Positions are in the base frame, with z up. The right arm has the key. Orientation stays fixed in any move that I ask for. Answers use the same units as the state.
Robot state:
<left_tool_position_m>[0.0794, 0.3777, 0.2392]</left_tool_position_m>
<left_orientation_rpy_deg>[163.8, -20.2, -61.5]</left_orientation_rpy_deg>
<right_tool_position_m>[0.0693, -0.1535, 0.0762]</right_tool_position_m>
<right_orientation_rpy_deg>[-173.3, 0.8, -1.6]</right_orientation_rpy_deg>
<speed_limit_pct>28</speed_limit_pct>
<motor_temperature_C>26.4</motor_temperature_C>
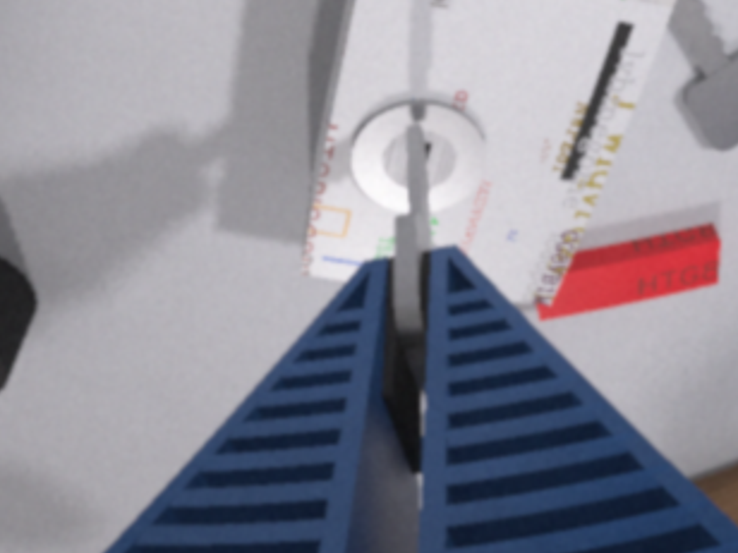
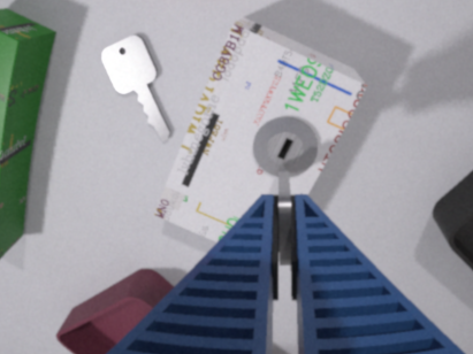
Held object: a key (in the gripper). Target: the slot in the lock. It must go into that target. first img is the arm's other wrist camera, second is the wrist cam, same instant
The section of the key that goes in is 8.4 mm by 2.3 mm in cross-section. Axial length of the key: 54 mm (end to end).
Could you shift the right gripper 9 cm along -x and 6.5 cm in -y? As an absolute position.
[-0.0207, -0.2185, 0.0762]
